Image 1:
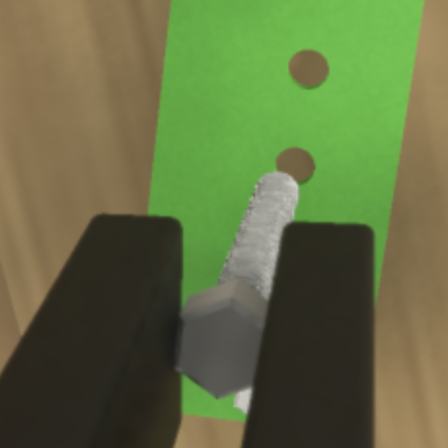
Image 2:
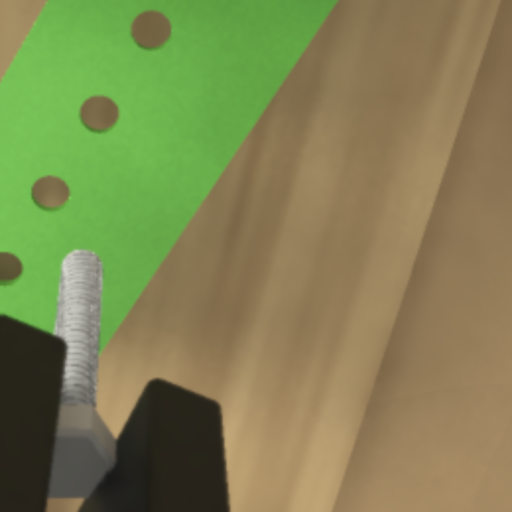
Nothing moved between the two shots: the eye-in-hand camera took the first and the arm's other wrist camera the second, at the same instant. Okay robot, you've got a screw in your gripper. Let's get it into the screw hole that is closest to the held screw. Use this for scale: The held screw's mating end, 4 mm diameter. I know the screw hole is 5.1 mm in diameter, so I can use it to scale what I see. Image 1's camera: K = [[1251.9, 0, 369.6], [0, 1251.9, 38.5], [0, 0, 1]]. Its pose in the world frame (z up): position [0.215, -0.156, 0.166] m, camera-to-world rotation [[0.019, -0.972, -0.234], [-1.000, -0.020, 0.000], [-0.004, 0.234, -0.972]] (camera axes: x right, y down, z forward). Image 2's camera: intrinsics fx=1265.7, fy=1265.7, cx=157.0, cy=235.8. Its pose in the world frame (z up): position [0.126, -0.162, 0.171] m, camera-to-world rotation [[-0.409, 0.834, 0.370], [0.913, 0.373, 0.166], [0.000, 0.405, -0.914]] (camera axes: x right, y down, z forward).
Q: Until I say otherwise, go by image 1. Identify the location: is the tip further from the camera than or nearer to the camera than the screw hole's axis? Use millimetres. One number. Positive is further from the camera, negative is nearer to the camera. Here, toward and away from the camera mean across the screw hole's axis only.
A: -0.4
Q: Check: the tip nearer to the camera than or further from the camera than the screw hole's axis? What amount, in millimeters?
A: 0.4 mm nearer
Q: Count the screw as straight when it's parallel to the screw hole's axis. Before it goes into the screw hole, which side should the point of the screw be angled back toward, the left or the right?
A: It should be angled back toward the left.
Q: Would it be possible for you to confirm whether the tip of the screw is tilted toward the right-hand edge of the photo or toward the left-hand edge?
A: It is tilted toward the right-hand edge.
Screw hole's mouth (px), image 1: (308, 69)
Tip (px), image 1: (277, 191)
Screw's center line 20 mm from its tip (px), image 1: (247, 280)
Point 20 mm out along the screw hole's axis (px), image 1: (298, 117)
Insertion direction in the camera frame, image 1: [0.00, -0.23, 0.97]
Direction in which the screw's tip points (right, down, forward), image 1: [0.04, -0.20, 0.98]
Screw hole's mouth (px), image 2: (99, 114)
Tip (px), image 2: (82, 266)
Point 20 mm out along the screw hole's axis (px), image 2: (92, 170)
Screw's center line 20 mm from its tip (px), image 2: (73, 381)
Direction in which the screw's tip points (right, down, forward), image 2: [-0.02, -0.44, 0.90]
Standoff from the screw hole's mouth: 43.8 mm
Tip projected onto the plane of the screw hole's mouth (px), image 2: (101, 119)
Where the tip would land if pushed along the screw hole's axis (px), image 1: (304, 65)
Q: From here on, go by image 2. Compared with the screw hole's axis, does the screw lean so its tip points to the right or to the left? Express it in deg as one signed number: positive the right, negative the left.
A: -1
